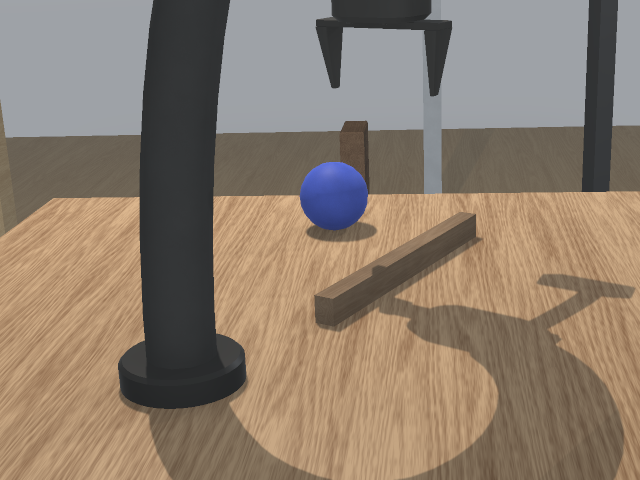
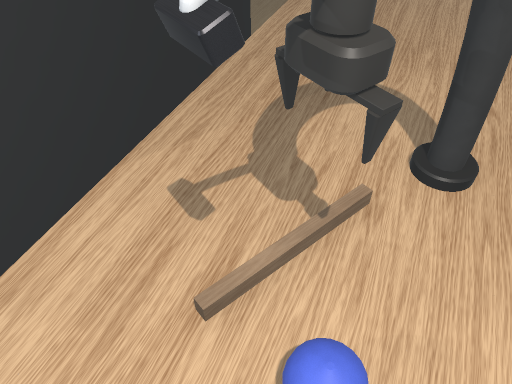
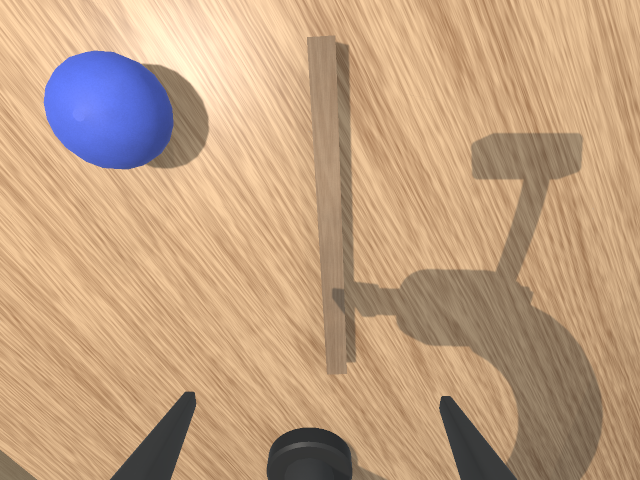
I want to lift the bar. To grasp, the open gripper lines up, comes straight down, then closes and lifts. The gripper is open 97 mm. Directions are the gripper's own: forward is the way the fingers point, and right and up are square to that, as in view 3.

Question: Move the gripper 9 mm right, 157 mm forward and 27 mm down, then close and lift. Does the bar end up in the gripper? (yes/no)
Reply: yes
